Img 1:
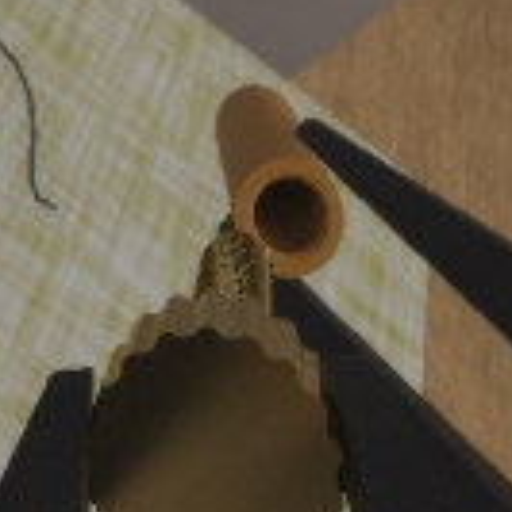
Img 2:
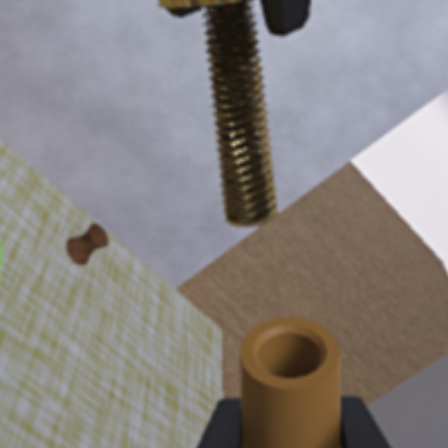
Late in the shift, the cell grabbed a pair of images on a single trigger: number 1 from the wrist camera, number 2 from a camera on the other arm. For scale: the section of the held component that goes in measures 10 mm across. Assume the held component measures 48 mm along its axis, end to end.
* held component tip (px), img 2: (251, 216)
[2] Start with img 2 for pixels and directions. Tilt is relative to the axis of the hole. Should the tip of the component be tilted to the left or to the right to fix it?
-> The tip should be tilted to the left.
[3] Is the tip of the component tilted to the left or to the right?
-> The tip is tilted to the right.
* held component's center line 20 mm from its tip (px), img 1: (228, 334)
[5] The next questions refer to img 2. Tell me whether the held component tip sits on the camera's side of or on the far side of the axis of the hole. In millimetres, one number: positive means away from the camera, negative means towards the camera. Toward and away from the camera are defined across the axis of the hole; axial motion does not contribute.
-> 7.3
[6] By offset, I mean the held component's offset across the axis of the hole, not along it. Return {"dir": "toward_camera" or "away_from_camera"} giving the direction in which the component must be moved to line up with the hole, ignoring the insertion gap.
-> {"dir": "toward_camera"}
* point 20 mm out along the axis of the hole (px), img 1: (306, 266)
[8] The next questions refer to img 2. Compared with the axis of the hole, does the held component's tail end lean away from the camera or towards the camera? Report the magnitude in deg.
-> 5 deg away
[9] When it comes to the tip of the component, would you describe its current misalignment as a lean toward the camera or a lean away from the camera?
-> Toward
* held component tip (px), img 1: (236, 267)
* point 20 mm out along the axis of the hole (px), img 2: (288, 241)
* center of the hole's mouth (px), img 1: (288, 217)
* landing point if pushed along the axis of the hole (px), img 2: (253, 322)
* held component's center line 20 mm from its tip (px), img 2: (239, 106)
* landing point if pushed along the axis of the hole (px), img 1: (226, 216)
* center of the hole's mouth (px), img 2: (289, 350)
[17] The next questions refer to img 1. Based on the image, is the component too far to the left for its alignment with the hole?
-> Yes
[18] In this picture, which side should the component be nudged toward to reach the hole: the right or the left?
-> It should be nudged toward the right.
